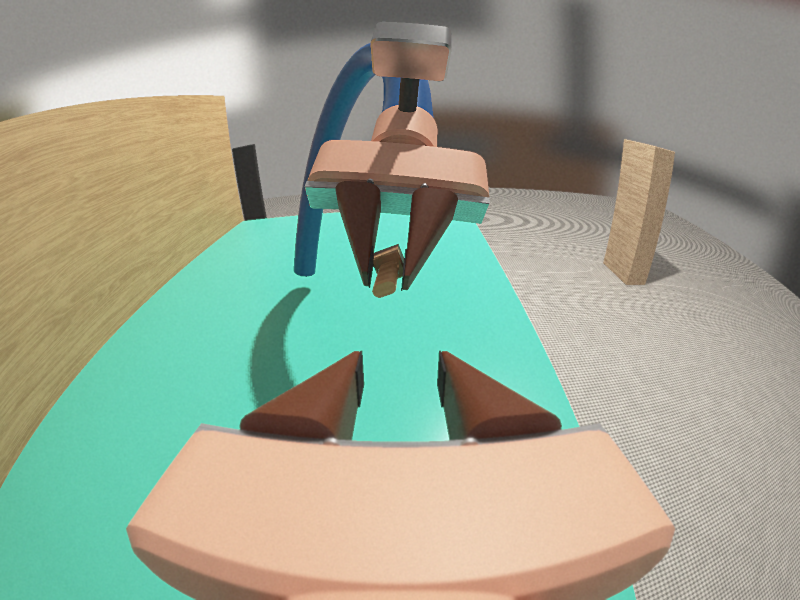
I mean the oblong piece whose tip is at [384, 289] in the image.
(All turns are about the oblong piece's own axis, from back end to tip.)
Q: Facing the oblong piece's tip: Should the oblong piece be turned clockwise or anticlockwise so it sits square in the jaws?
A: Clockwise

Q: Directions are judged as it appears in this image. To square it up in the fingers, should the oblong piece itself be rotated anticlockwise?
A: No
